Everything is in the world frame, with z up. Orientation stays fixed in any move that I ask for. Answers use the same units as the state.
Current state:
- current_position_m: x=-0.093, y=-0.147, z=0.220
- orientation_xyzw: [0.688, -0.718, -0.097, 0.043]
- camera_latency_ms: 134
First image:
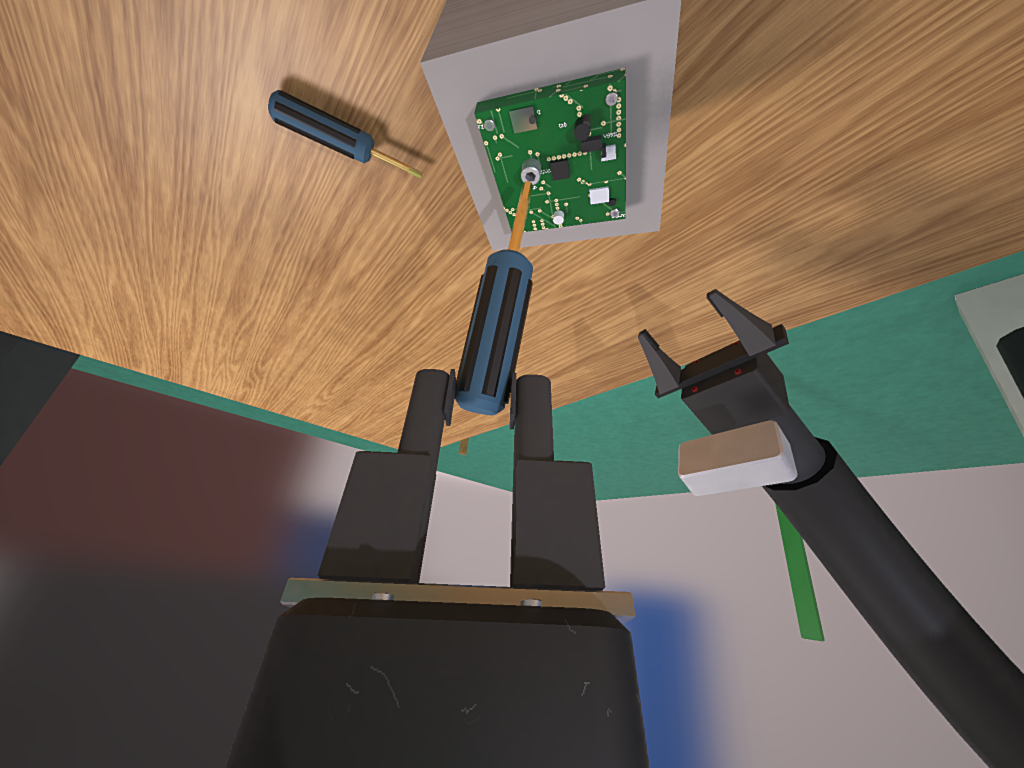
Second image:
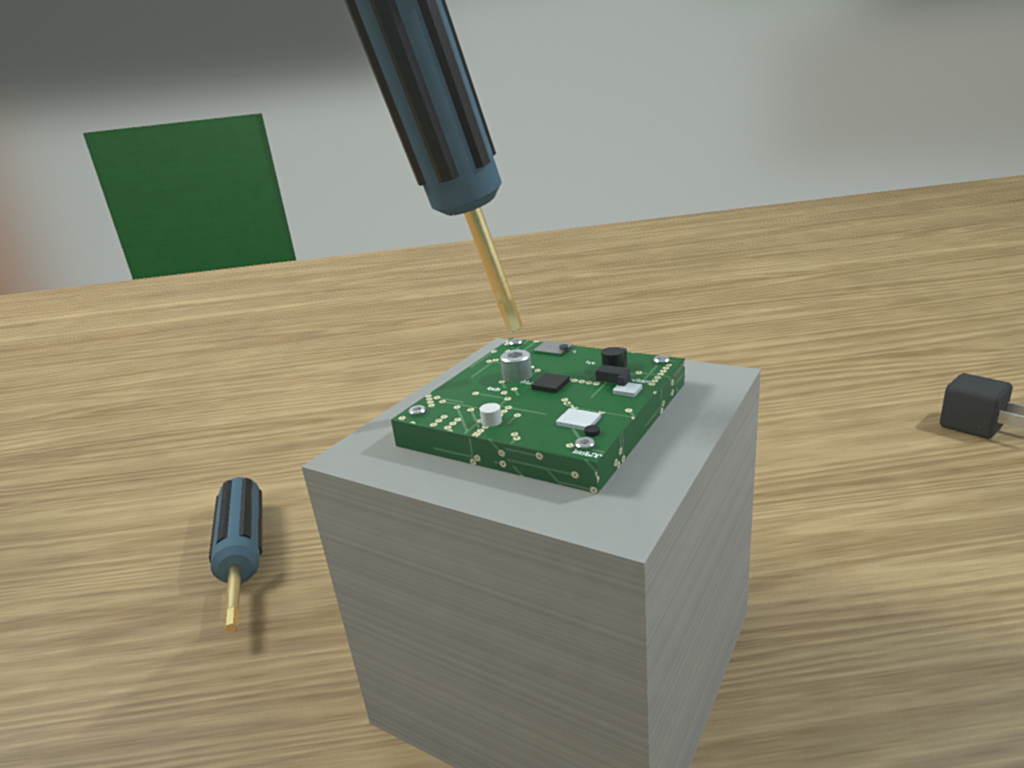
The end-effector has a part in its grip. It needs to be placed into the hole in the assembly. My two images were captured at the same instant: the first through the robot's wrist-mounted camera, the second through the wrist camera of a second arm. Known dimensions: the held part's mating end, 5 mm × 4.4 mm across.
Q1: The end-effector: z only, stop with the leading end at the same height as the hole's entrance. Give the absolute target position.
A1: x=-0.093, y=-0.147, z=0.212
